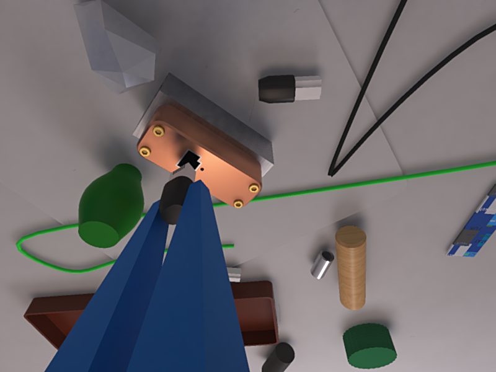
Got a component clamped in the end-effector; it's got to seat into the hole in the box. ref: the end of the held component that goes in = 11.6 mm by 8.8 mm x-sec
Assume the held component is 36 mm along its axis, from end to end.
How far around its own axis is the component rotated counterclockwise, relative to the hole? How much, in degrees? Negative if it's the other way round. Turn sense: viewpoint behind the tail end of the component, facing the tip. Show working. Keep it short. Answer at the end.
Across its tip, its midline runs from (178, 166) to (188, 178)
Matched to the hole, that would run from (176, 167) to (190, 176)
So it's rolled about 22° clockwise
=> -22
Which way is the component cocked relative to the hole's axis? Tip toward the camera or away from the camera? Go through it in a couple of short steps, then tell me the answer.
If it were straight, the component would be seen about 38° from end-on
It's seen about 32° from end-on
Its tail end leans 38 - 32 = 6° toward the camera, so its tip points away from the camera
=> Away
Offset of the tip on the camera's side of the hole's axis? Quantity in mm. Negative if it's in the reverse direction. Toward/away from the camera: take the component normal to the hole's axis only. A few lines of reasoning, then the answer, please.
Tip at (183, 172), hole at (188, 161)
Gap along the axis ≈ 7.9 mm
Pushed straight in, it lands at (185, 163)
Its miss has a component of 3.0 px away from the camera
Scale that way ≈ 1.5 px/mm
Offset = 3.0 / 1.5 = 2.0 mm
=> -2.0
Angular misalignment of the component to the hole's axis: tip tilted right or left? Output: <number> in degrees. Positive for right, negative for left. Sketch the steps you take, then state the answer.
Tip at (183, 172)
30 mm back along its center line: (176, 206)
If it were straight, that would be at (173, 211)
The difference has a component of 1.7 px right
At about 2.27 px/mm, that's 1.7 / 2.27 = 0.7 mm
Its tail end leans asin(0.7 / 30) = 1° that way, so its tip points left
=> -1
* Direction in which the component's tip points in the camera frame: [-0.06, -0.55, 0.83]
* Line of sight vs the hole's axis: 36 deg
